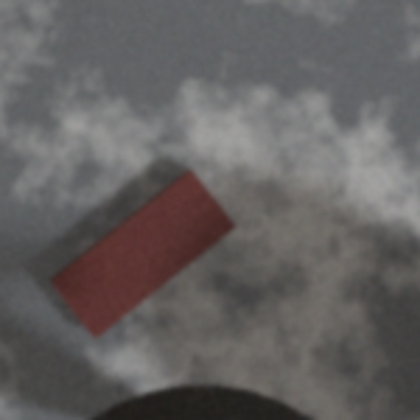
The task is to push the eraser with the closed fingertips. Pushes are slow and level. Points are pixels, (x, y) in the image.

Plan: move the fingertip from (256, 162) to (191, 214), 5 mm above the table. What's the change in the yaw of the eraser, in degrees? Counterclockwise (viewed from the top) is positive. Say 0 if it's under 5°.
0
